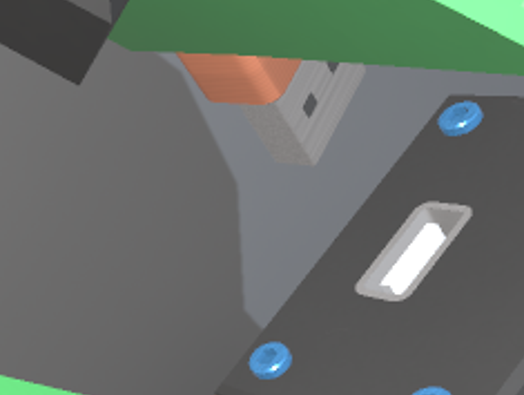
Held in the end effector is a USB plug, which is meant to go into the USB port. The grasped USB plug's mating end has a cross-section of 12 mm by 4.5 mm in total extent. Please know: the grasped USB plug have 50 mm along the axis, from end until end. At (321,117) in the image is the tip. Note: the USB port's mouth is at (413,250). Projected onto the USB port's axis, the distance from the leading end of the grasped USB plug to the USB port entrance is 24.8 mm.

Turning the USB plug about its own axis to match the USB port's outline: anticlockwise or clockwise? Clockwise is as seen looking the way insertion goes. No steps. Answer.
clockwise

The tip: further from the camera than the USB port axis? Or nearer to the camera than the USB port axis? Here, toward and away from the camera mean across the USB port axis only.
nearer

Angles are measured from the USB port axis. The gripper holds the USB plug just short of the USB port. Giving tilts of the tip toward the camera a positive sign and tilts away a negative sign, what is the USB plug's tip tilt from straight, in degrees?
-12°

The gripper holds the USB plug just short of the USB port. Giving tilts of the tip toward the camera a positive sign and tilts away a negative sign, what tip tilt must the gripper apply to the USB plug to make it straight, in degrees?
+12°

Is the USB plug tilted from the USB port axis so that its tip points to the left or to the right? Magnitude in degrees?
0°

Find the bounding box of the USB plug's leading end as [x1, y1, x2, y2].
[275, 69, 368, 167]

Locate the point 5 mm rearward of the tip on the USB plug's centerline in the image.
(303,86)

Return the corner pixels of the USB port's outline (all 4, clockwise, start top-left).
(424,207), (465,212), (401,296), (361,288)

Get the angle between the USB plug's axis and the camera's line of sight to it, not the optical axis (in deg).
45

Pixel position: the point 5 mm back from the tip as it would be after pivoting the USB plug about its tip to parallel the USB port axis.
(300,81)
